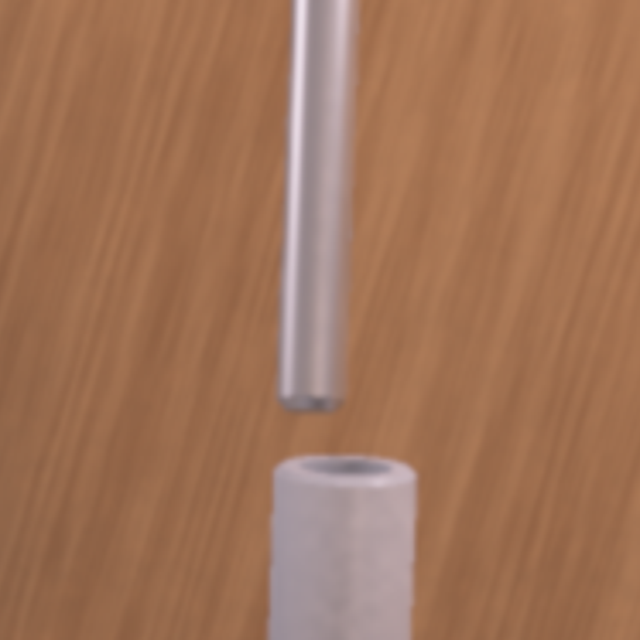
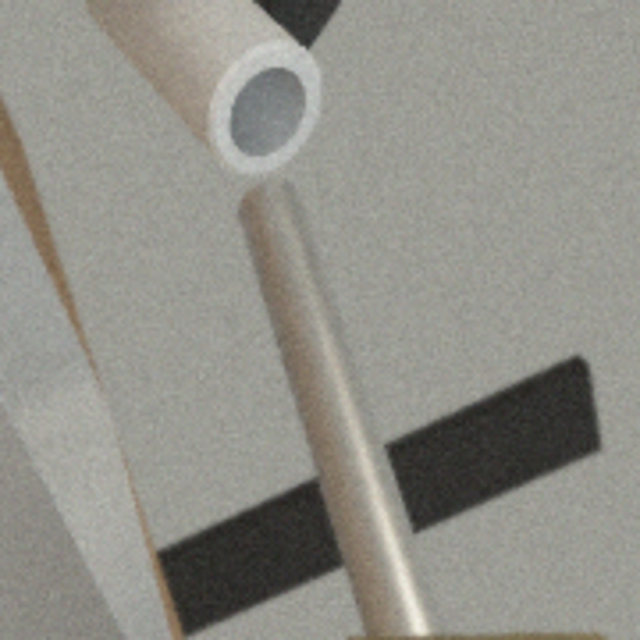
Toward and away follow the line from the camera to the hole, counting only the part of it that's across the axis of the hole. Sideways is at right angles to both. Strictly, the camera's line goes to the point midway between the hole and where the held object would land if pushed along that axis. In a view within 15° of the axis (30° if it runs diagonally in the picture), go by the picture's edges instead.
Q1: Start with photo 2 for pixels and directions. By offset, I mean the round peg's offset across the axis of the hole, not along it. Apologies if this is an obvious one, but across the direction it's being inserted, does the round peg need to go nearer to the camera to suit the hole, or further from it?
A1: nearer
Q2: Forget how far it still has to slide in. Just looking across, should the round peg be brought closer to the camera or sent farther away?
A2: closer
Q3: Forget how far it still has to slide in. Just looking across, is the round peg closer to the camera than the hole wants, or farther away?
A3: farther away
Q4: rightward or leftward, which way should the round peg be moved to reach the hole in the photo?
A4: rightward
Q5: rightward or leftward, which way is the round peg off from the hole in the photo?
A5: leftward
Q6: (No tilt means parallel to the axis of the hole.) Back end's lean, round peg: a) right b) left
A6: b
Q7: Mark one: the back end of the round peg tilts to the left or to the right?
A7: left
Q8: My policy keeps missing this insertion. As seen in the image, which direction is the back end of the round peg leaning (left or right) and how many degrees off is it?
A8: Left, 16 degrees
